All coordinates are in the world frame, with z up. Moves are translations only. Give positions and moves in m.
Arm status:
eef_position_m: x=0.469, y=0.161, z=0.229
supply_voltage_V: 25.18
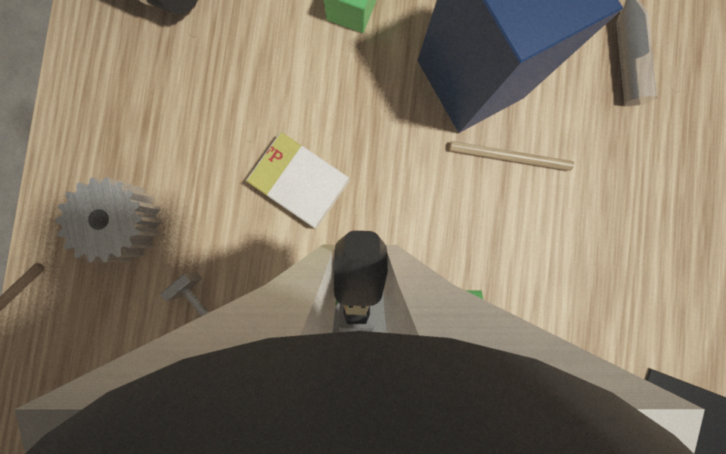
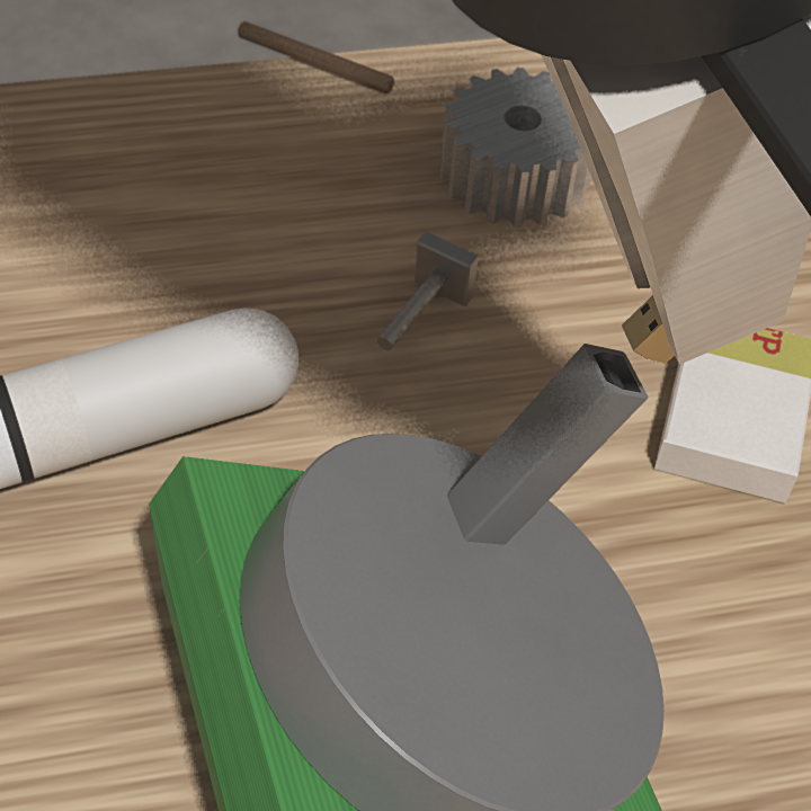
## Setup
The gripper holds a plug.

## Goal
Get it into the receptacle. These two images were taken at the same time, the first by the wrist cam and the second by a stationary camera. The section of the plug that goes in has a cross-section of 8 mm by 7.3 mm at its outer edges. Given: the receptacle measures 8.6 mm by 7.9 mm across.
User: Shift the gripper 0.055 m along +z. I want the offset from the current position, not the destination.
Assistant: x=0.000, y=0.000, z=0.055
